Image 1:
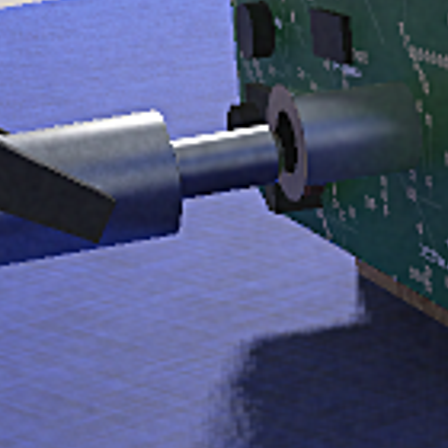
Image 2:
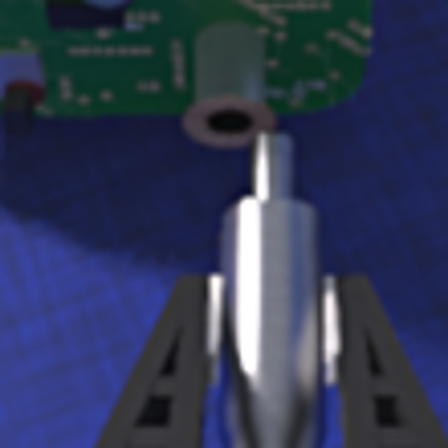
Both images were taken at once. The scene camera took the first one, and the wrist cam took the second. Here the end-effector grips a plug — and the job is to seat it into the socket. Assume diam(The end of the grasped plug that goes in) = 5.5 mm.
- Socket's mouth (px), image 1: (286, 142)
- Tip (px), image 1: (277, 152)
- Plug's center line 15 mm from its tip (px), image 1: (121, 180)
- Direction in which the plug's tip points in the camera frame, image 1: [0.96, -0.16, 0.21]
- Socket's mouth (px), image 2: (229, 122)
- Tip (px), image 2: (272, 139)
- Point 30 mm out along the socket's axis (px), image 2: (227, 356)
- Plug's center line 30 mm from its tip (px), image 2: (272, 382)
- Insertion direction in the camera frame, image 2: [-0.01, -0.77, 0.64]
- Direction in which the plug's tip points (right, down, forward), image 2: [0.00, -0.79, 0.62]
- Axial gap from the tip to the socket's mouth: 3 mm
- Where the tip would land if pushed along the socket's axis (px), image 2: (272, 120)
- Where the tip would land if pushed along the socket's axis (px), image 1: (304, 148)
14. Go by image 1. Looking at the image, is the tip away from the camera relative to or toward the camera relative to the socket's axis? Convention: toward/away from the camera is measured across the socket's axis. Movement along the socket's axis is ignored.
Toward
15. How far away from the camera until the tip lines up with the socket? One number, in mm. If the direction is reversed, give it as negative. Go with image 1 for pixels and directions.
5
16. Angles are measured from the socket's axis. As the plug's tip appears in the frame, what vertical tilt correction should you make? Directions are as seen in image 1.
Tip tilted down
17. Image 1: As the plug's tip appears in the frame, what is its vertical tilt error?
Tip tilted up
